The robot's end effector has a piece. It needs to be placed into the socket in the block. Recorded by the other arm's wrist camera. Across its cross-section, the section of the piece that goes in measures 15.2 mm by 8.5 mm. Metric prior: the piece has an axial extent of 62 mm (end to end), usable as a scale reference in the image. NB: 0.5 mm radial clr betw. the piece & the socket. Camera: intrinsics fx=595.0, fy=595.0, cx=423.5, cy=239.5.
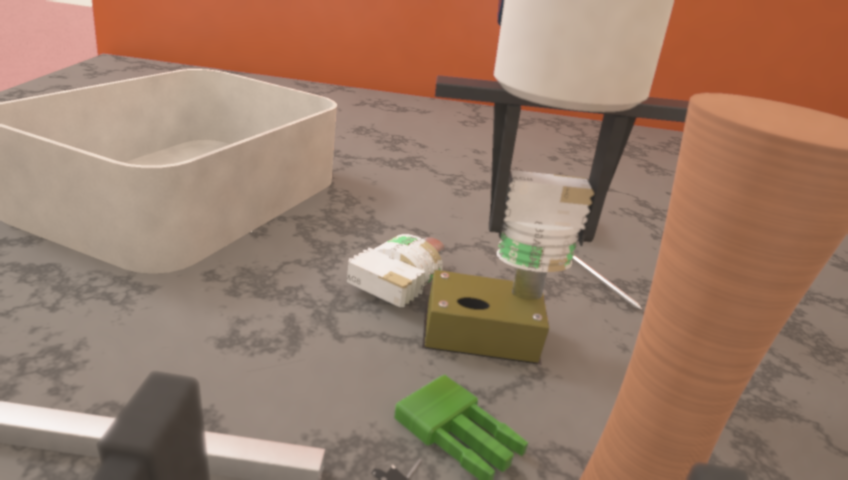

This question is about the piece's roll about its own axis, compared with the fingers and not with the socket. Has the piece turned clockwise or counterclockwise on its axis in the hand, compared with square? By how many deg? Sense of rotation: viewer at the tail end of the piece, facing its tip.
0 deg

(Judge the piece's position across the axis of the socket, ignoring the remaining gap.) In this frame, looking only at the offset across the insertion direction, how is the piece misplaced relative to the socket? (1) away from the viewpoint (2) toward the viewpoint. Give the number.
1

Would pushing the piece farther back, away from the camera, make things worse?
Yes

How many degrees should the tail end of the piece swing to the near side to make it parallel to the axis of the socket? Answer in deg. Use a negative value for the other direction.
3

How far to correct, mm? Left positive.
24.1 mm

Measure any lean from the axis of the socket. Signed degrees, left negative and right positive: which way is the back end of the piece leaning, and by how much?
-3°

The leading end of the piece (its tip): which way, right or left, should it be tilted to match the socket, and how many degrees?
Left, 3°

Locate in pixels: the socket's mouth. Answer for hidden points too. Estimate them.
(473, 303)

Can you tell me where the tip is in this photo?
(526, 294)

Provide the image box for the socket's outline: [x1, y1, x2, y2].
[456, 297, 489, 310]

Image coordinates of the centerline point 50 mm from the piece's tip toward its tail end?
(545, 204)

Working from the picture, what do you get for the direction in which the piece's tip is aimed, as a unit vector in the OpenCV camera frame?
[-0.09, 0.88, 0.47]

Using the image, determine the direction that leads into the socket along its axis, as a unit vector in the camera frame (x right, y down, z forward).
[-0.13, 0.84, 0.53]

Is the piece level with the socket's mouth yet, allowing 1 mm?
Yes

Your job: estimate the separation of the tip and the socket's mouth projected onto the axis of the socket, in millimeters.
0.6 mm

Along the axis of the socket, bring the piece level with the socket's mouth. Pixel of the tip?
(526, 295)

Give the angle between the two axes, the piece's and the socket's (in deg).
5 deg
